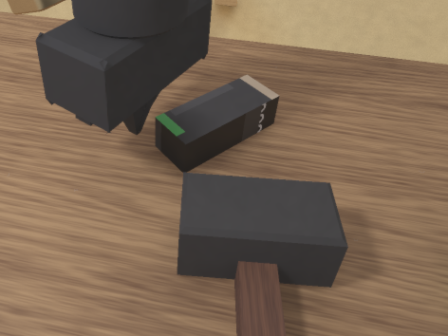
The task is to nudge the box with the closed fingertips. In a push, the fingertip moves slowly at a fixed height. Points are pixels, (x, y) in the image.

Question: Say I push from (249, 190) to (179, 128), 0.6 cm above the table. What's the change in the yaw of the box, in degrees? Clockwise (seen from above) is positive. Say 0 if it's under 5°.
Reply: 45
